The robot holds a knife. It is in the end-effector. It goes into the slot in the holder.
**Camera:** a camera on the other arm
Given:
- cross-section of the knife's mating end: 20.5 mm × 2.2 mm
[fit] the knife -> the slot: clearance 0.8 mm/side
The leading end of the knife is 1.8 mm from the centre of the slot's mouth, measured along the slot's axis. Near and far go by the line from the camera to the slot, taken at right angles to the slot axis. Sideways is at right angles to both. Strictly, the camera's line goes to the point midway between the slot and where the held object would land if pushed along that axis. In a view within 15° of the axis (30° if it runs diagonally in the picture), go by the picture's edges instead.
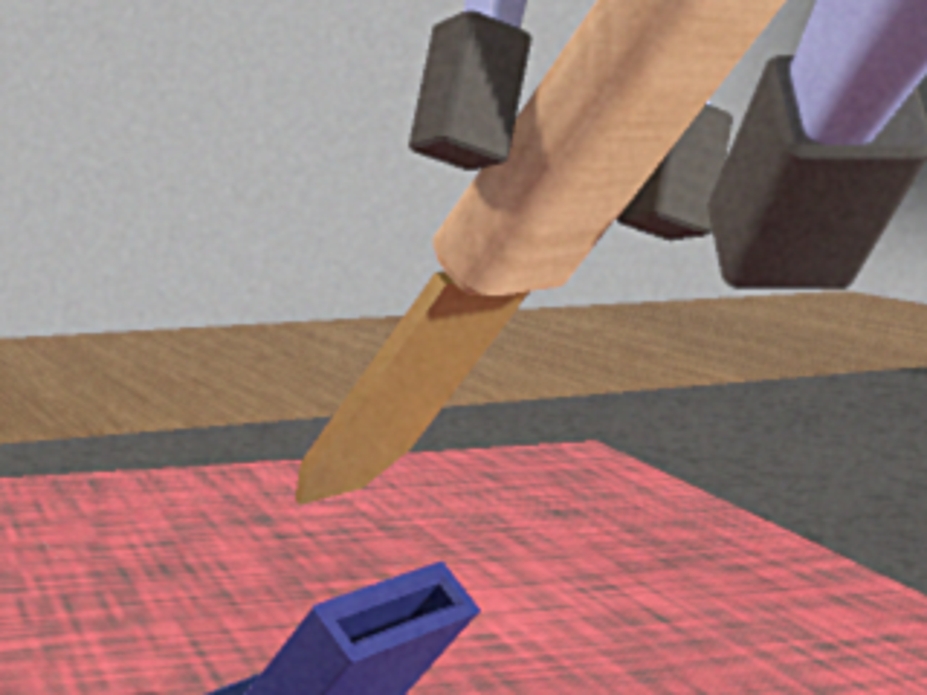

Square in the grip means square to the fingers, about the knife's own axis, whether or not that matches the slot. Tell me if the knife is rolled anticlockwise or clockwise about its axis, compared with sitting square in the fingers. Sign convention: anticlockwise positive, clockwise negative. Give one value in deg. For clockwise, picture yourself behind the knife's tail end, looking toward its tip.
28
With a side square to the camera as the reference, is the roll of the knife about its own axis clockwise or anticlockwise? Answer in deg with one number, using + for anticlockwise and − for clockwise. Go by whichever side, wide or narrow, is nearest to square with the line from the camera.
-26
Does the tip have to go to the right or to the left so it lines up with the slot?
Right
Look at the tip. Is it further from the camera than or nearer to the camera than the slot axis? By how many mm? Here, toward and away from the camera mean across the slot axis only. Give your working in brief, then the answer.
Tip at [328, 494], slot at [400, 608]
Gap along the axis ≈ 1.8 mm
Pushed straight in, it lands at [322, 502]
Its miss has a component of 35.1 px further from the camera
Scale that way ≈ 4.5 px/mm
Offset = 35.1 / 4.5 = 7.8 mm
So: Further, 7.8 mm
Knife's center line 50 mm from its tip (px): [521, 232]
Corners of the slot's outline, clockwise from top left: [337, 617], [442, 579], [458, 600], [354, 639]
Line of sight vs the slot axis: 51°
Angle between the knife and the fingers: 46°
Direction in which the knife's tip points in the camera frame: [-0.44, 0.69, 0.58]
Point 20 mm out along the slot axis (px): [477, 516]
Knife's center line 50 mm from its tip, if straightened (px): [521, 232]
